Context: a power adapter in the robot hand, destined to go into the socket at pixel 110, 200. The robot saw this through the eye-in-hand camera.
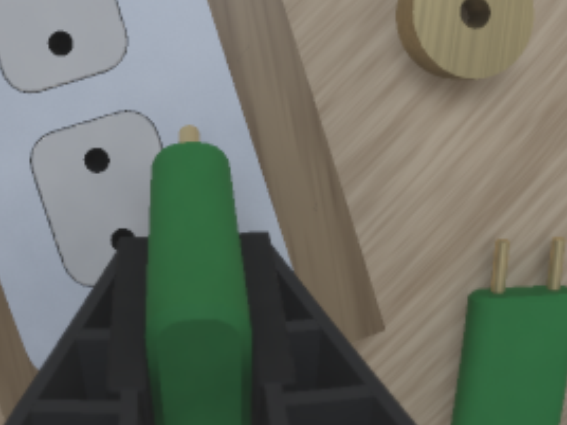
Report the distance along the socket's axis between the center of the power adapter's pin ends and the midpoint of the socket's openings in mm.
Hard to tell when looking along the axis: roughly 0 to 15 mm. A look from the side would help.
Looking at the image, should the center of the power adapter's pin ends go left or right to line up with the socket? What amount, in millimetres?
Left, 18 mm
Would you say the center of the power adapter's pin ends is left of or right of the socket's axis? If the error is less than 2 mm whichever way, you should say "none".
Right
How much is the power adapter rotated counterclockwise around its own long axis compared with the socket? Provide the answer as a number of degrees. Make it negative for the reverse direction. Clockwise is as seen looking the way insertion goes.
-15
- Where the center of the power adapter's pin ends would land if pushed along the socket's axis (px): [190, 168]
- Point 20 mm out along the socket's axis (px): [101, 216]
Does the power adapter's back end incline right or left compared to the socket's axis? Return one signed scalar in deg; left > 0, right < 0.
-1
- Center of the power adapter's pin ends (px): [190, 171]
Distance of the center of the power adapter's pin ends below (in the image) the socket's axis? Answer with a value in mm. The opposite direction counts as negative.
-8
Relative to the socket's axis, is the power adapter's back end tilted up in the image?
No
